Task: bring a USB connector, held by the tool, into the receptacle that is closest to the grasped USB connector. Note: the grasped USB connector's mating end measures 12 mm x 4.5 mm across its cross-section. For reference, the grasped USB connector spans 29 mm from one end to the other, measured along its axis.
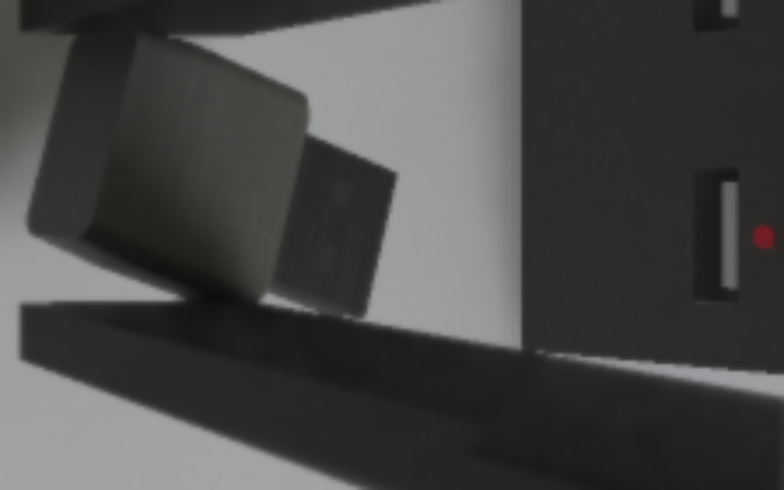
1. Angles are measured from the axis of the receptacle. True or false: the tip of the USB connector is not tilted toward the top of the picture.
True
